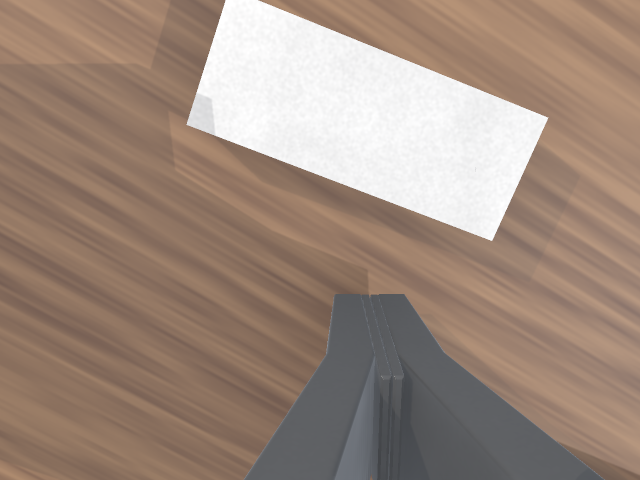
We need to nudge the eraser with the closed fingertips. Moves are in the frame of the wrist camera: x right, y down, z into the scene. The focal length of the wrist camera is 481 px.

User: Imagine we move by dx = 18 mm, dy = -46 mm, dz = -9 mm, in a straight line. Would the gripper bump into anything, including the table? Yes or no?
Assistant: Yes

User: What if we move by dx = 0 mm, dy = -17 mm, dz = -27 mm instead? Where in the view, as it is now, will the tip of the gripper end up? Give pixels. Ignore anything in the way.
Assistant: [386, 270]
